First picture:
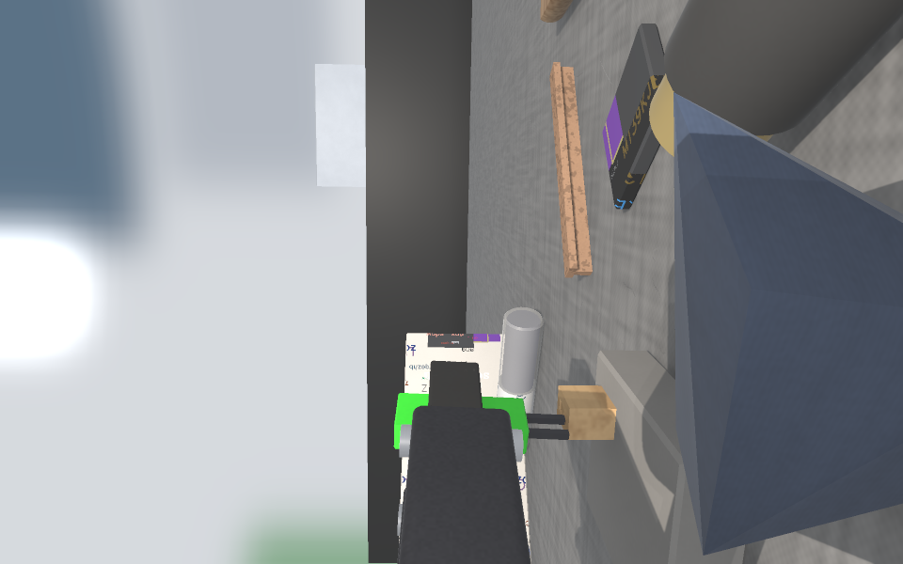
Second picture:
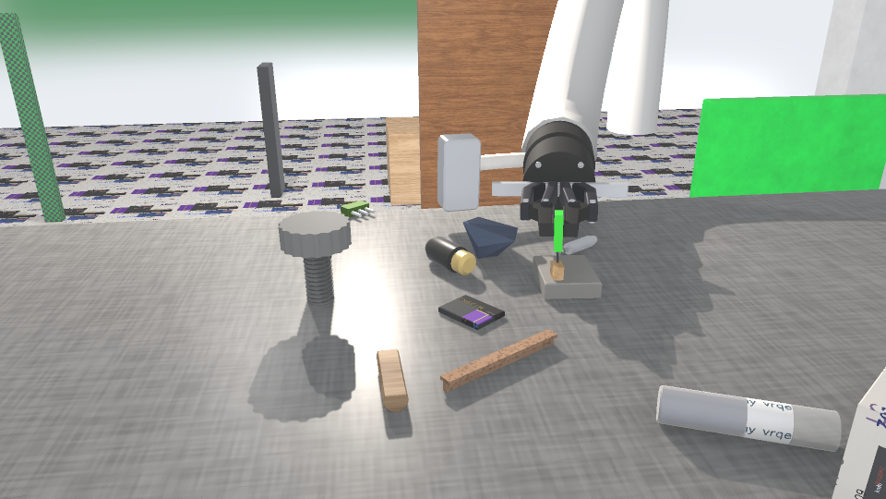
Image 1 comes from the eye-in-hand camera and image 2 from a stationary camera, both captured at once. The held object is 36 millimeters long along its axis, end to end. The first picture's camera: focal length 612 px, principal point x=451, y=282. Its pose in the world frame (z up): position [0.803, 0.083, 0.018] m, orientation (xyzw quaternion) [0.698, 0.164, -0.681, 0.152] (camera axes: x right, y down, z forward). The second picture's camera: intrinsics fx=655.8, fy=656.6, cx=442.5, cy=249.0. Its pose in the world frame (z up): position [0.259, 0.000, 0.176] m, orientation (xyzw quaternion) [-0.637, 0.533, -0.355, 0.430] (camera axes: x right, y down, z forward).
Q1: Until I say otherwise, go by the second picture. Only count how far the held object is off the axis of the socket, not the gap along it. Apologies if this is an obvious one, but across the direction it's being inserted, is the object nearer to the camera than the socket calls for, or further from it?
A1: further

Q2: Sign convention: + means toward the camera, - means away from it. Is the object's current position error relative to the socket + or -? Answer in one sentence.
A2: The error is -.

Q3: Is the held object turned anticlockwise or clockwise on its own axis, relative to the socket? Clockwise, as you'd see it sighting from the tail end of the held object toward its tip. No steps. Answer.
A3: clockwise

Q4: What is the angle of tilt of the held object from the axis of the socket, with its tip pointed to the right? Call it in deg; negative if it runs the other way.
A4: 2

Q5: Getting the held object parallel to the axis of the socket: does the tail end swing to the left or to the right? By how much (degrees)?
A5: 2° right

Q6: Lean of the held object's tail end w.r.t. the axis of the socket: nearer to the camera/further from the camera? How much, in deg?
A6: 1° nearer
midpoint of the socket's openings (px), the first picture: x=562, y=411
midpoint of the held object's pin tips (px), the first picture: x=566, y=427
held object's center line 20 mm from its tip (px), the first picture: x=473, y=423
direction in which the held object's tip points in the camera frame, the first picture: [1.00, 0.05, 0.02]
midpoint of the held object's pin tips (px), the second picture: x=557, y=260
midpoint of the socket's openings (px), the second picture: x=557, y=263
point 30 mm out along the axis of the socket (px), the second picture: x=560, y=224
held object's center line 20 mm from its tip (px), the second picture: x=558, y=234
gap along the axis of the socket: 0.2 mm
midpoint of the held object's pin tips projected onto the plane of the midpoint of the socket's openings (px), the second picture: x=557, y=260
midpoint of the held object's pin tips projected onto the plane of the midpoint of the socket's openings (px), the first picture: x=567, y=427

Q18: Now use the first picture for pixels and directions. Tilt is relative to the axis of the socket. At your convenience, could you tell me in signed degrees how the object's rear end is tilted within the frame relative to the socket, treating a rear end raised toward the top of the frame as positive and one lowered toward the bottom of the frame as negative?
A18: +2°

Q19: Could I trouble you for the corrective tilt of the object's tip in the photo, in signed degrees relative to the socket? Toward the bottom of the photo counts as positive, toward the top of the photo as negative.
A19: -2°
